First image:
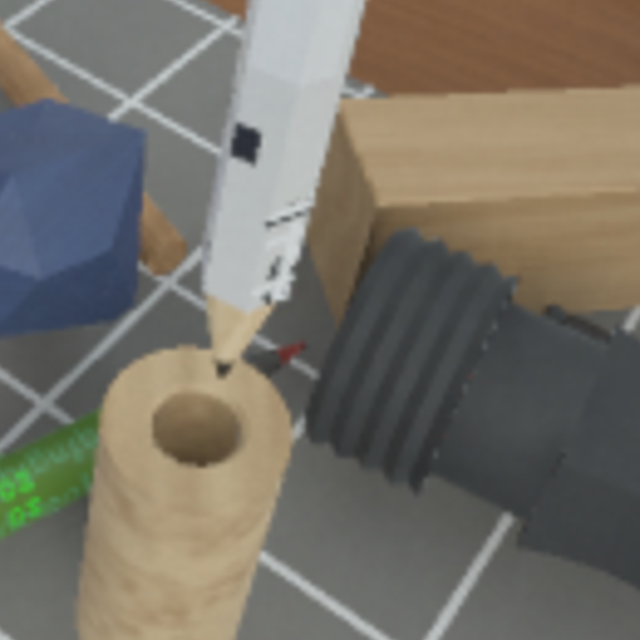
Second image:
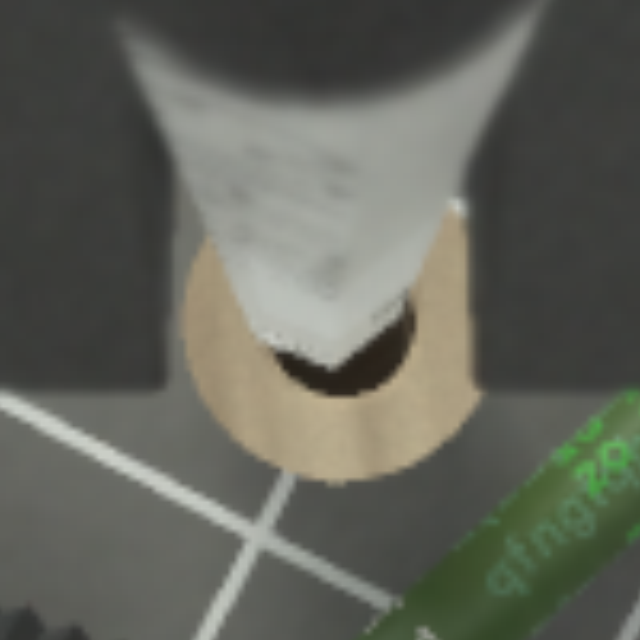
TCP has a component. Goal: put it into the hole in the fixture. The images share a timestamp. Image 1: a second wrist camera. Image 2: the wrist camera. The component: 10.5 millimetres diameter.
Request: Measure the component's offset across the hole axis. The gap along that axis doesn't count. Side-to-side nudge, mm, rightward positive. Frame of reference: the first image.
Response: -1.6 mm
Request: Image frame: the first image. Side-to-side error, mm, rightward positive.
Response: 1.6 mm
